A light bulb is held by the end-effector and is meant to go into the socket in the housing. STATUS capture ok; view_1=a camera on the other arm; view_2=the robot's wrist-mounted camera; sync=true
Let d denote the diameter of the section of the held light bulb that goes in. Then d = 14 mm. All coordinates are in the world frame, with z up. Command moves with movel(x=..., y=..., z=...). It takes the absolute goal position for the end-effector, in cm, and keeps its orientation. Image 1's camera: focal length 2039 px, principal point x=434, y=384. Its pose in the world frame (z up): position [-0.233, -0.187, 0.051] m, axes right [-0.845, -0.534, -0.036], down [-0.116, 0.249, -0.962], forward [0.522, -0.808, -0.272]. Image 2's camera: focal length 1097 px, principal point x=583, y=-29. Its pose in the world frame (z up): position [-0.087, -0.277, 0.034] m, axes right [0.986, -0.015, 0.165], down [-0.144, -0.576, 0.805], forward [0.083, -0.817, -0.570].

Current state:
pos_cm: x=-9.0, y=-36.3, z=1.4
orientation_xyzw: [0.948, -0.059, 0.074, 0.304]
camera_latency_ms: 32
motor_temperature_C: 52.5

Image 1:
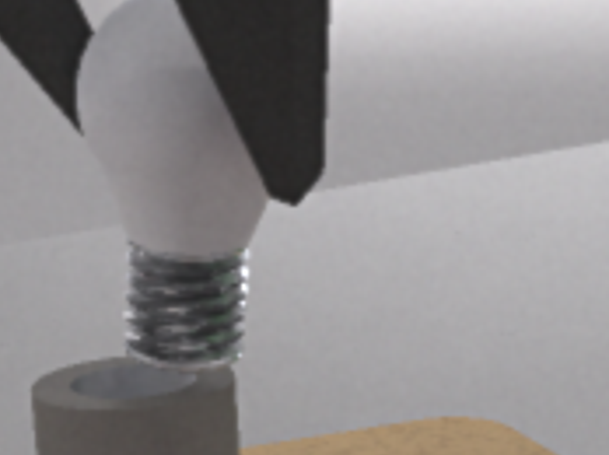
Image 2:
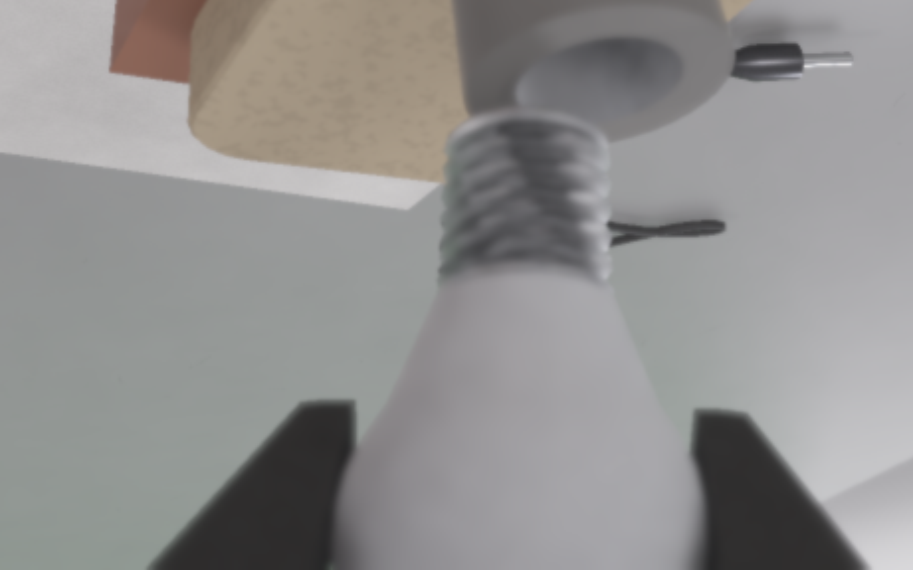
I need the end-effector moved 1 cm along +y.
movel(x=-9.0, y=-35.3, z=1.4)
